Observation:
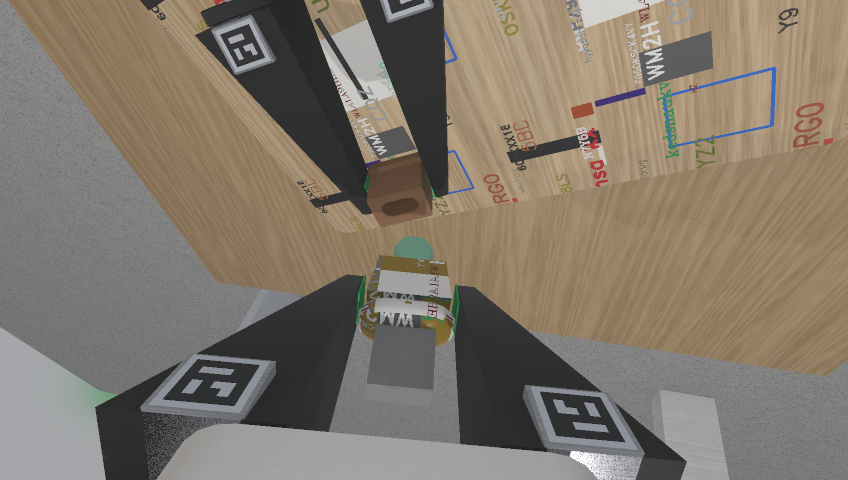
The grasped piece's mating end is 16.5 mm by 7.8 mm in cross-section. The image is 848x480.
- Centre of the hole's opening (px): [400, 207]
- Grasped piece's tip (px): [414, 240]
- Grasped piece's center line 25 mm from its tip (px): [410, 287]
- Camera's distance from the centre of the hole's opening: 21.0 cm
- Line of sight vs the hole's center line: 41°
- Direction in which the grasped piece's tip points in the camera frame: [0.06, -0.73, 0.68]
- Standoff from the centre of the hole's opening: 0.0218 m
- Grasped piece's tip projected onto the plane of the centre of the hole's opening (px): [415, 207]
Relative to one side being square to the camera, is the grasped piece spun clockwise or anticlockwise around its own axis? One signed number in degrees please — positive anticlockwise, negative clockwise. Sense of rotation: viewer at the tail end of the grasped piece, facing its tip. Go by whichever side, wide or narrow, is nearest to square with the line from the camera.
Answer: 0
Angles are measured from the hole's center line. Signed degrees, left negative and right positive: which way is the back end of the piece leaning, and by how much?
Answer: -3°
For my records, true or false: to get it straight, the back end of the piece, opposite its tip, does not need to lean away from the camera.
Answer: True
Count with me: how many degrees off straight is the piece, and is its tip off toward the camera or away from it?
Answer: 2 degrees, toward the camera.
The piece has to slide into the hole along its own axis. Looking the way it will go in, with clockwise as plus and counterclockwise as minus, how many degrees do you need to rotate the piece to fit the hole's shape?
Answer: -23°
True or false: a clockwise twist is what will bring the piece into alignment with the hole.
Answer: False
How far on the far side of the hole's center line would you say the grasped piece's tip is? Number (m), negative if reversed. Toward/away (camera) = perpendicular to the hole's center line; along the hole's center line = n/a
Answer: -0.0007
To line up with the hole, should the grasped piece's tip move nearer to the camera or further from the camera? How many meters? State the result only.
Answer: 0.0007 m further
